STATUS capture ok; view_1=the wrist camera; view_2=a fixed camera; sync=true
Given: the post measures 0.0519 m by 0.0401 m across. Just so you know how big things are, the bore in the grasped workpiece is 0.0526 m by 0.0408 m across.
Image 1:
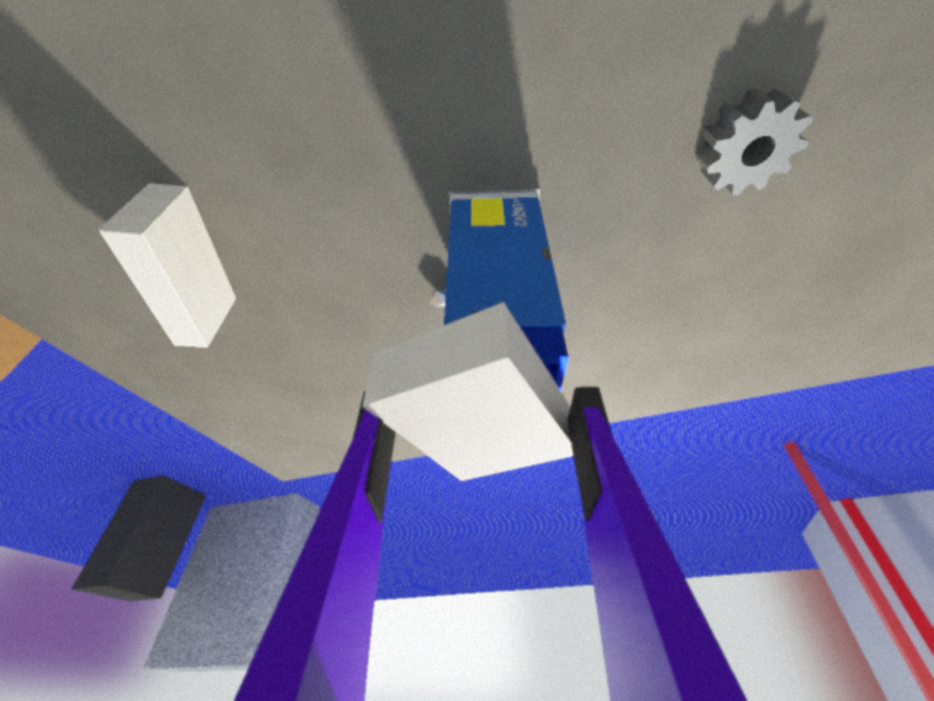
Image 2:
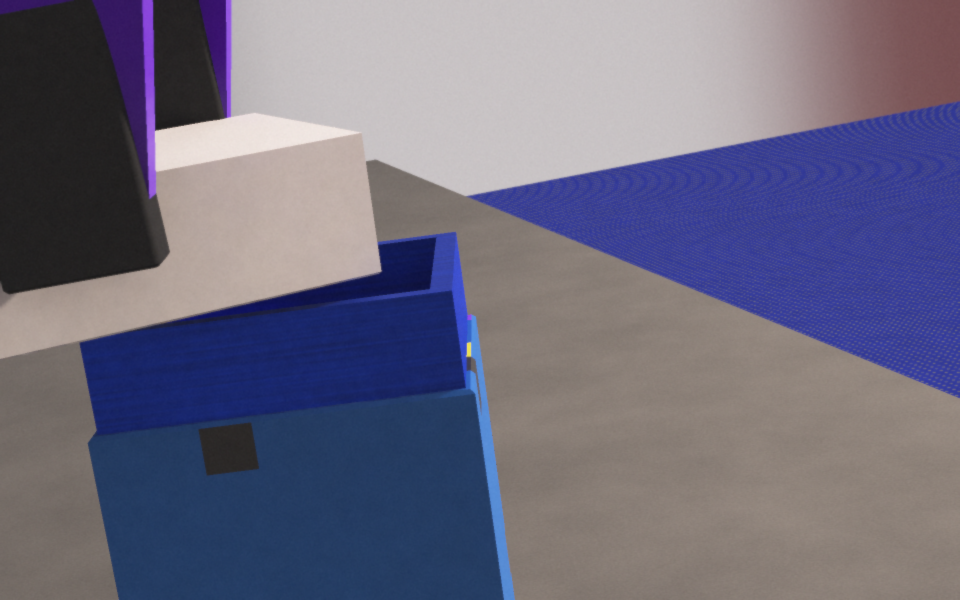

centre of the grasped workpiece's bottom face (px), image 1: [478, 380]
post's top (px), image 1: [504, 403]
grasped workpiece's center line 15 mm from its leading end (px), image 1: [479, 418]
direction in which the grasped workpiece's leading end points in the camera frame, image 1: [0.01, -0.75, 0.66]
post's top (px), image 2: [281, 281]
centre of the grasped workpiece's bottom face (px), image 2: [142, 292]
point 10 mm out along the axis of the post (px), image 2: [270, 215]
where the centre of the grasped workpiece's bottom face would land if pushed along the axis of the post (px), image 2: [146, 312]
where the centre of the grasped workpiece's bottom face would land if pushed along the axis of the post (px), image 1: [478, 372]
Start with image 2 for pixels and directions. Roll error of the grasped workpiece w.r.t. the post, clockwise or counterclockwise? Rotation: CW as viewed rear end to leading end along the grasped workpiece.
counterclockwise
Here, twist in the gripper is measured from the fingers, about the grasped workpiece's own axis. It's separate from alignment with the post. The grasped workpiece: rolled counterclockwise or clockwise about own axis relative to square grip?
counterclockwise
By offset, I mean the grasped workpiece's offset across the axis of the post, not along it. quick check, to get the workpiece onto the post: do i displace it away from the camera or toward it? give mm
away from the camera, 6 mm
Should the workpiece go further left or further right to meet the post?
right
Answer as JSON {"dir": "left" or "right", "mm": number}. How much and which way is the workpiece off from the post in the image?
{"dir": "left", "mm": 20}
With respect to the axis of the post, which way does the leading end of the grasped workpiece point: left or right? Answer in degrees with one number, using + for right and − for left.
0
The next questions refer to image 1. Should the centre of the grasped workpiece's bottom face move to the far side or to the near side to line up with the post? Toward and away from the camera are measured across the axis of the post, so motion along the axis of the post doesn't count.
far side
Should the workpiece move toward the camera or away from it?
away
